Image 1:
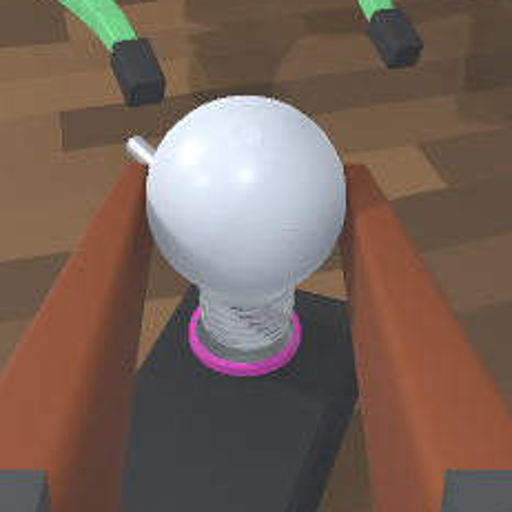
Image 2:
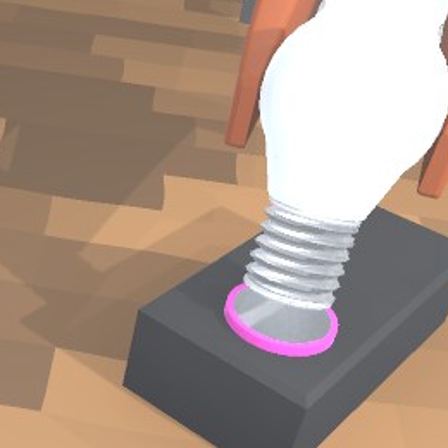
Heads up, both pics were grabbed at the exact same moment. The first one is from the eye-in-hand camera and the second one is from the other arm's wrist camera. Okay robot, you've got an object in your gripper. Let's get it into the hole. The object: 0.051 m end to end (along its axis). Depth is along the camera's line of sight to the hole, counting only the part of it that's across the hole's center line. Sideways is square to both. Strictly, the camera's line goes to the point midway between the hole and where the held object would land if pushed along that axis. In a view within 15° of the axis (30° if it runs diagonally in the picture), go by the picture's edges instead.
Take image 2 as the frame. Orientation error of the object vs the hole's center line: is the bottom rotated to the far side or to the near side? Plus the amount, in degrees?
18° to the near side
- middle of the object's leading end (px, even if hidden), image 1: (246,311)
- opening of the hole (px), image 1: (244,327)
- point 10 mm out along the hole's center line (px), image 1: (244,286)
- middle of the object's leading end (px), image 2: (286,293)
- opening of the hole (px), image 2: (282,312)
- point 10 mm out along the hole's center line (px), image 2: (296,268)
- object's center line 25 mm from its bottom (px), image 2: (330,161)
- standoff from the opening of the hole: 4.1 mm
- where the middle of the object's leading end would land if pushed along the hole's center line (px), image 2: (280,311)
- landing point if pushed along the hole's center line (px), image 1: (246,328)
